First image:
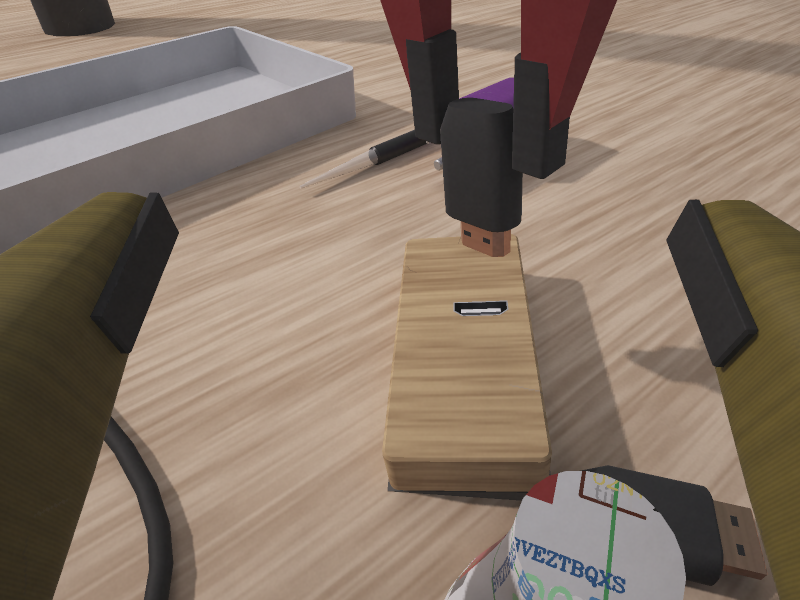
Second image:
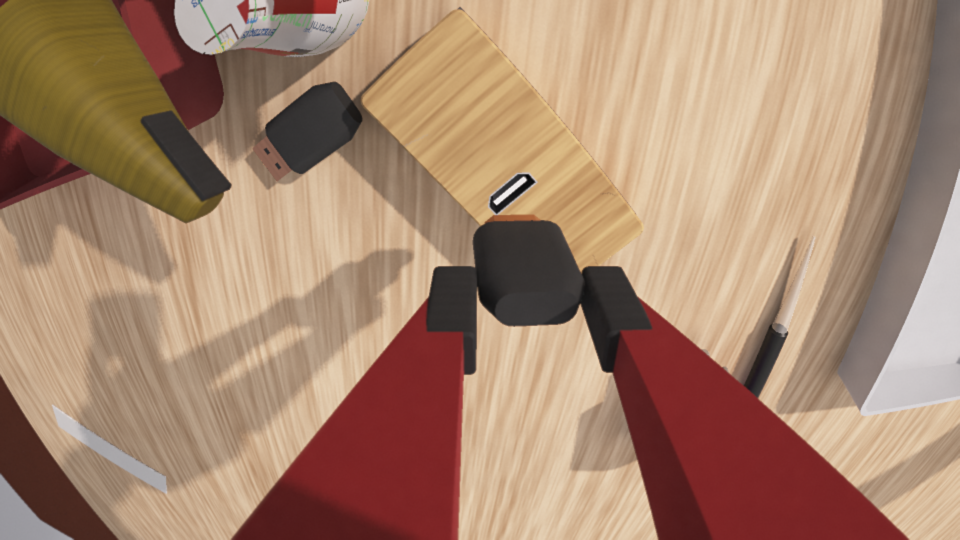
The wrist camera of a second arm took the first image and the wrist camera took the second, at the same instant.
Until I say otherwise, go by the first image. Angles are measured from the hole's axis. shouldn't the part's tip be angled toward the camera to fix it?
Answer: no

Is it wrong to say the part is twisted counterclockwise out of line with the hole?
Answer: Yes

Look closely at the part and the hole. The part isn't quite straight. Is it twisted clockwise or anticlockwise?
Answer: clockwise

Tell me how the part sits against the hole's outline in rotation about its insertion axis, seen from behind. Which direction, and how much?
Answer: Clockwise, 42 degrees

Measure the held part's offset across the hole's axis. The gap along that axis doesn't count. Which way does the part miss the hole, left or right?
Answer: right
